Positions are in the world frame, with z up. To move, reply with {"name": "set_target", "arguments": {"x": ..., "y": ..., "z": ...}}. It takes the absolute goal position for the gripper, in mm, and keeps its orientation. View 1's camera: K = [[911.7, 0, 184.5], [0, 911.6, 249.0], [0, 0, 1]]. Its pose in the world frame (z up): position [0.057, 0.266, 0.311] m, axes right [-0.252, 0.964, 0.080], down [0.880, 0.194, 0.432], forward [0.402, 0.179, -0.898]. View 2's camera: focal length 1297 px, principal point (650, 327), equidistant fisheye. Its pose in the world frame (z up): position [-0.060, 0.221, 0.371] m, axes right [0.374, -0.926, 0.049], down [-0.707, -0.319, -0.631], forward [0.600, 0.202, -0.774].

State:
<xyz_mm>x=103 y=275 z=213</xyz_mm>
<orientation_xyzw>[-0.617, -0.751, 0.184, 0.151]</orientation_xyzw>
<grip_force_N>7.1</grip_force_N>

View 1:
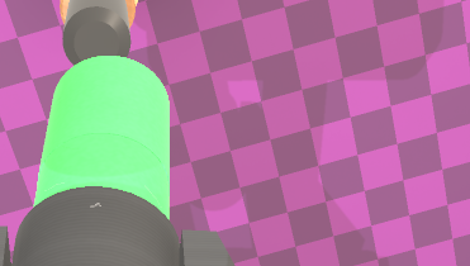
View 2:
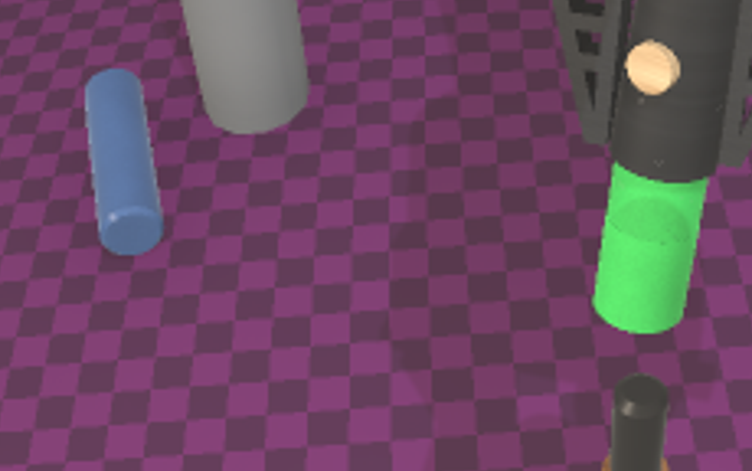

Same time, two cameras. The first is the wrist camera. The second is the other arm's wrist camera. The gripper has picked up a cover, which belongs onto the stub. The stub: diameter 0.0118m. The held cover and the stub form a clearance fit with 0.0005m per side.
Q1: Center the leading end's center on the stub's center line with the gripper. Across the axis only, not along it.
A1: {"name": "set_target", "arguments": {"x": 99, "y": 272, "z": 213}}
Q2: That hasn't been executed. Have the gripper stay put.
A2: {"name": "set_target", "arguments": {"x": 103, "y": 275, "z": 213}}
